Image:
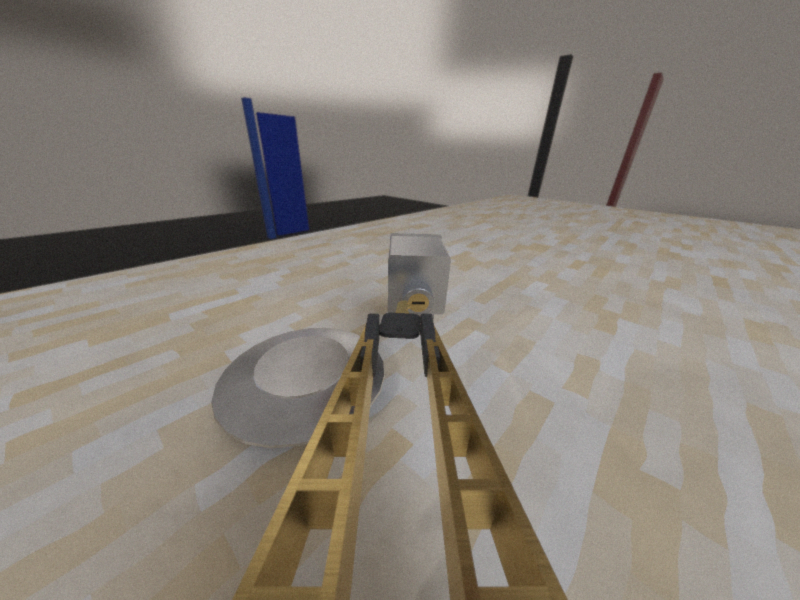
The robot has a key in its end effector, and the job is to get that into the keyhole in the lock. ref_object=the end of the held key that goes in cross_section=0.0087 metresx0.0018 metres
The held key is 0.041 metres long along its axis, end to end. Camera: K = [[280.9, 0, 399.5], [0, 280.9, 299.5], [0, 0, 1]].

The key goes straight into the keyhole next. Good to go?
No. Swing the key's back end 6° to the right, pivoting on its tip. Shift the key 9.2 mm to the right and 3.1 mm away from the viewer. Then slide it straight in.
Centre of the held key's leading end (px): x=404, y=301
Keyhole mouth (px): x=418, y=302
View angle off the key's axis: 28°
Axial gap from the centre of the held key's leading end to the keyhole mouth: 2.1 mm
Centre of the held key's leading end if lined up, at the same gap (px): x=418, y=304
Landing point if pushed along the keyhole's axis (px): x=404, y=300
